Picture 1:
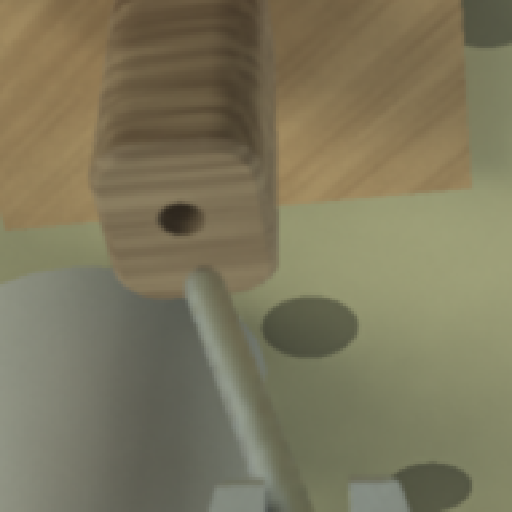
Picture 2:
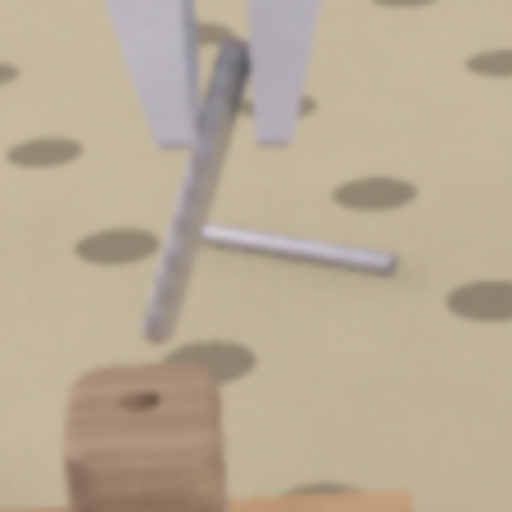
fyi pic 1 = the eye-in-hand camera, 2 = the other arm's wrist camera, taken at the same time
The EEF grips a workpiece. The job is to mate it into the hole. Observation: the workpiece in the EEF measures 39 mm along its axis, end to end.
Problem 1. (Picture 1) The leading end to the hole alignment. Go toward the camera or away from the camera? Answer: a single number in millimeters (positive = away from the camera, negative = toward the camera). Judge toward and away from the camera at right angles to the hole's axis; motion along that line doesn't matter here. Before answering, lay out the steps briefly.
Picture 1: leading end at (199, 272), hole at (181, 219)
Picture 2: leading end at (154, 341), hole at (139, 401)
Let g be the gap along the axis, d the offset away from picture 1's camera, and s the offset to the right in picture 1
s ≈ 2.2 mm
In picture 1 it looks 5.2 mm out along the axis: 0.75 g + 0.66 d - 0.01 s = 5.2
In picture 2 it looks 7.1 mm out along the axis: 0.88 g - 0.46 d - 0.12 s = 7.1
Solving: g = 7.8 mm, d = -1.0 mm
=> 1.0
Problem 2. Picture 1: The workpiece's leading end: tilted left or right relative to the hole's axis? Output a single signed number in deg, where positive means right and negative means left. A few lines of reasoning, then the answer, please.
Leading end at (199, 272)
20 mm back along its center line: (260, 436)
If it were straight, that would be at (191, 447)
The difference has a component of 68.5 px right
At about 10.85 px/mm, that's 68.5 / 10.85 = 6.3 mm
Its back end leans asin(6.3 / 20) = 18° that way, so its leading end points left
=> -18
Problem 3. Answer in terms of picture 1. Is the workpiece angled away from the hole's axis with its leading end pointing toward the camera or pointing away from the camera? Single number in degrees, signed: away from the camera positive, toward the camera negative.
2
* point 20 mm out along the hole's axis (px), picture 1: (172, 378)
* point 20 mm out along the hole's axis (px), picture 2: (126, 252)
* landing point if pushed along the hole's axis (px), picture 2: (158, 398)
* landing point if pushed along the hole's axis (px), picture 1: (201, 214)
